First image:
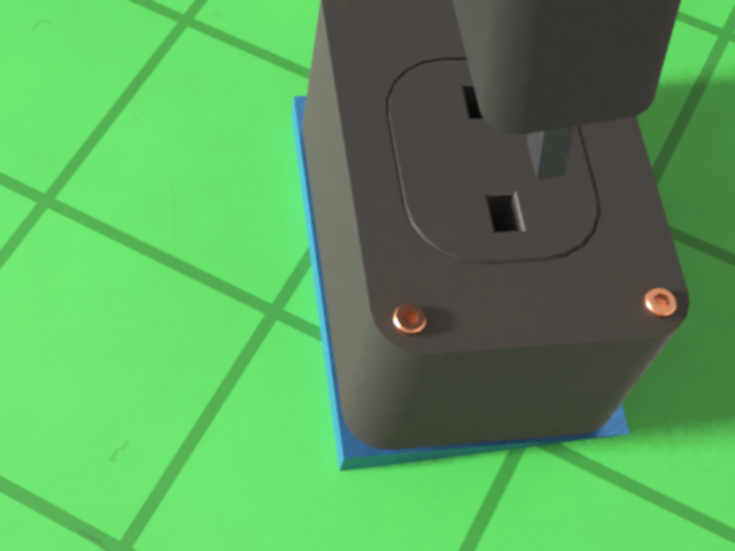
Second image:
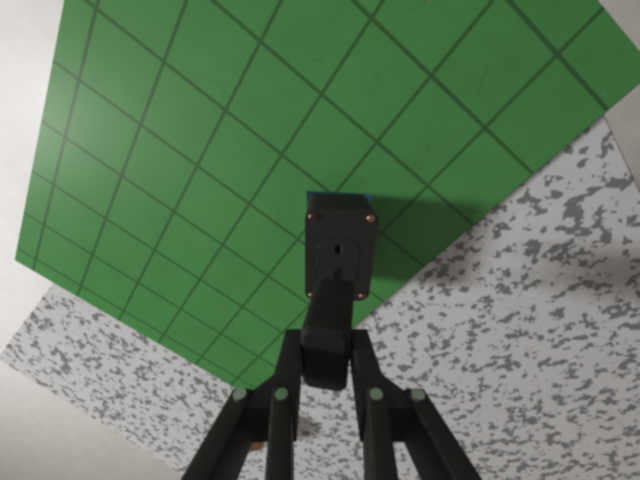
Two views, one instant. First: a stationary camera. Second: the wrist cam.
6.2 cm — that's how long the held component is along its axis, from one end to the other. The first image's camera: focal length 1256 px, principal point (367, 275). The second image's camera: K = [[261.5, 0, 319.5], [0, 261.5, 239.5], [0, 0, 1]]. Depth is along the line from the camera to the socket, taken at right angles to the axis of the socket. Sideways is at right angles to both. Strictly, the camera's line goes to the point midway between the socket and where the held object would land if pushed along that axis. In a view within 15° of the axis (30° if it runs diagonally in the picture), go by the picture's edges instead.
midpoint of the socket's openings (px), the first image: (492, 154)
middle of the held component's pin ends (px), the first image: (528, 99)
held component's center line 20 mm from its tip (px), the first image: (539, 9)
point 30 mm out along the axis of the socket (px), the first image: (537, 34)
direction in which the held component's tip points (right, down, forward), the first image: [0.04, 0.47, 0.88]
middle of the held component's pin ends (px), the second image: (338, 286)
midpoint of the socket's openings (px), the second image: (337, 263)
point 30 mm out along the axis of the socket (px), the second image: (340, 287)
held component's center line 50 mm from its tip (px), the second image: (327, 343)
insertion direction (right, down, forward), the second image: [0.00, -0.43, 0.90]
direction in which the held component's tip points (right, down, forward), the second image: [0.17, -0.42, 0.89]
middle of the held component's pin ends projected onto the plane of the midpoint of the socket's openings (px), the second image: (336, 269)
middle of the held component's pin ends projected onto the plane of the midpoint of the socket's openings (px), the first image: (496, 181)
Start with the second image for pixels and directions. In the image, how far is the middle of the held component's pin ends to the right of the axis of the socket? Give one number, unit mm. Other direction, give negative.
-1
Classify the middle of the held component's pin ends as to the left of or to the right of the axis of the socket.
left
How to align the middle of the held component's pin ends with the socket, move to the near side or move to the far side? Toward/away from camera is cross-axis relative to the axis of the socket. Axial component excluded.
near side
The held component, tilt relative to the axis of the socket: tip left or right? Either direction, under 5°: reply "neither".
right
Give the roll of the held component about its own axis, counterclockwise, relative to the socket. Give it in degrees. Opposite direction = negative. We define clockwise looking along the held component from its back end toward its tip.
+1.2
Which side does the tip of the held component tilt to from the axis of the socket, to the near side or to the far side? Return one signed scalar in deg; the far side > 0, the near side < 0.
+1.2
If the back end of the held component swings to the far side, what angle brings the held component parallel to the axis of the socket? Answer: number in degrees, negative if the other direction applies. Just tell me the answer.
+1.2
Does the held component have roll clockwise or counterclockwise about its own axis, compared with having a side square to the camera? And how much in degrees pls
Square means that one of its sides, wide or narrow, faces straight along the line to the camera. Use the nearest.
counterclockwise, 6.9°
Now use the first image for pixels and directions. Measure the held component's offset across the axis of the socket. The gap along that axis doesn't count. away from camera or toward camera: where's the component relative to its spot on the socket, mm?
toward camera, 5 mm
